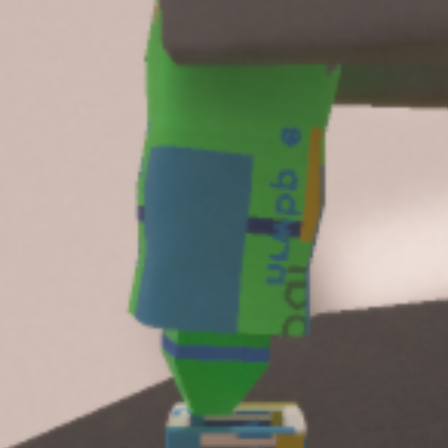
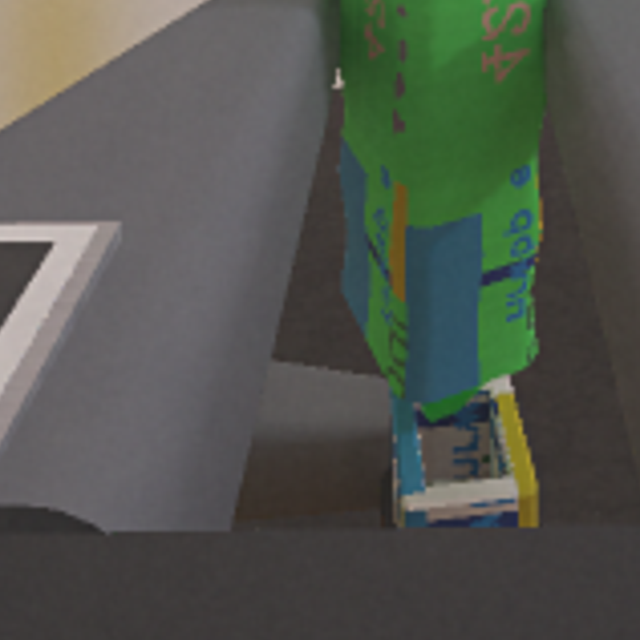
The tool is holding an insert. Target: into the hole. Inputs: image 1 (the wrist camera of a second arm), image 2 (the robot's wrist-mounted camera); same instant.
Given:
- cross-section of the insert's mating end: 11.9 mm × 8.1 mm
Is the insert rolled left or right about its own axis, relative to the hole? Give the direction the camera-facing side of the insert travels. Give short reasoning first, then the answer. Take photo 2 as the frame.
Across its tip, its midline runs from (421, 405) to (447, 395)
Matched to the hole, that would run from (419, 402) to (448, 399)
So it's rolled about 18° right
=> right

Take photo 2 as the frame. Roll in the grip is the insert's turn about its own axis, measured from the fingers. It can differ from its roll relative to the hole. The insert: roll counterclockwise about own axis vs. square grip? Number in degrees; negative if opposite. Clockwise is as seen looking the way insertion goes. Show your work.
Across its tip, its midline runs from (421, 405) to (447, 395)
Square in the fingers, that would run from (419, 400) to (449, 400)
So it's rolled about 24° counterclockwise
=> 24

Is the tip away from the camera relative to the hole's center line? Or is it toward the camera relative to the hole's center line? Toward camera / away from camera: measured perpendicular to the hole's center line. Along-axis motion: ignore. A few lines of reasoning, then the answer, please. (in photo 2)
Photo 2: tip at (434, 400), hole at (458, 432)
Photo 1: tip at (208, 411), hole at (236, 416)
Let g be the gap along the axis, d the offset away from photo 2's camera, and s the offset to the right in photo 2
s ≈ -2.6 mm
In photo 2 it looks 3.1 mm out along the axis: 0.74 g + 0.67 d + 0.01 s = 3.1
In photo 1 it looks -3.6 mm across the axis (right is positive): -0.99 d + 0.11 s = -3.6
Solving: g = 1.2 mm, d = 3.3 mm
=> away

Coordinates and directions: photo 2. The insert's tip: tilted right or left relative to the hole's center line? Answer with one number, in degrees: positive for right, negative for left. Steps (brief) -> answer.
Tip at (434, 400)
30 mm back along its center line: (436, 170)
If it were straight, that would be at (430, 156)
The difference has a component of 6.8 px right
At about 9.56 px/mm, that's 6.8 / 9.56 = 0.7 mm
Its rear end leans asin(0.7 / 30) = 1° that way, so its tip points left
=> -1

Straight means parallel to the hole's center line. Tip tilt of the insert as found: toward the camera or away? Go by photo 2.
As found, the tip is tilted 5° away from the camera.
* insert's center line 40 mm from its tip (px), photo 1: (238, 86)
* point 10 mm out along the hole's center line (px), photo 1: (236, 341)
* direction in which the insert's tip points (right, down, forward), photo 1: [-0.10, 0.97, 0.21]
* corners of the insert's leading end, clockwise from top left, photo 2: (412, 389), (438, 380), (456, 411), (429, 422)
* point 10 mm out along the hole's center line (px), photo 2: (457, 352)
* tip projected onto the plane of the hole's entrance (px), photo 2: (434, 410)
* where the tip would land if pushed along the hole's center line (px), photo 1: (208, 420)

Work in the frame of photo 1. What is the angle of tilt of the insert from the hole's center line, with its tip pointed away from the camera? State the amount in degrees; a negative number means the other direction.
-1
